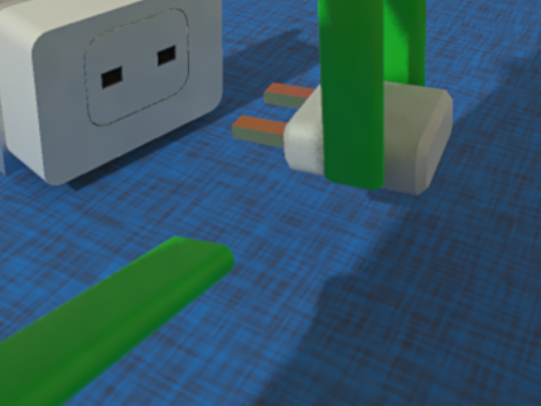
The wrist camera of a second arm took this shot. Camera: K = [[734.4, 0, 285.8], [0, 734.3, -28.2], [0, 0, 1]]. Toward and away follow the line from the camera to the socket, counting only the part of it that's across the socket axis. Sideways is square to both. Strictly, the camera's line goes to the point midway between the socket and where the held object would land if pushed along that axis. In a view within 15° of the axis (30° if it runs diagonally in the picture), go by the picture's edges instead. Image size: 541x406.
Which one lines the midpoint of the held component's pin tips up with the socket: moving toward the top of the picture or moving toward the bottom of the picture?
Down
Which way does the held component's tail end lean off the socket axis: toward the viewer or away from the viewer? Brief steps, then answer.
If it were straight, the held component would be seen about 53° from end-on
It's seen about 66° from end-on
Its tail end leans 66 - 53 = 13° away from the viewer, so its tip points toward the viewer
Answer: Away
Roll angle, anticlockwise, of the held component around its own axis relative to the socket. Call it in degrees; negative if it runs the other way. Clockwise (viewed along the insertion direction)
0
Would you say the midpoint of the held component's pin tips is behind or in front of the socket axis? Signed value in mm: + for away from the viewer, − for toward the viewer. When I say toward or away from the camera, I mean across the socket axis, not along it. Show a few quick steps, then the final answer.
Tip at x=252, y=108, socket at x=140, y=66
Gap along the axis ≈ 44.4 mm
Pushed straight in, it lands at x=160, y=59
Its miss has a component of 14.1 px away from the viewer
Scale that way ≈ 2.16 px/mm
Offset = 14.1 / 2.16 = 6.5 mm
Answer: 6.5
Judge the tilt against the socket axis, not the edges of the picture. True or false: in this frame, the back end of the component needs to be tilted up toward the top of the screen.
False
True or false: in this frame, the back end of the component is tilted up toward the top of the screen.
True
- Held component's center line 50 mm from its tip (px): x=416, y=136
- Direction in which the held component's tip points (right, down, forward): [-0.92, -0.08, 0.39]
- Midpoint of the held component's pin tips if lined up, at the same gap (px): x=232, y=117
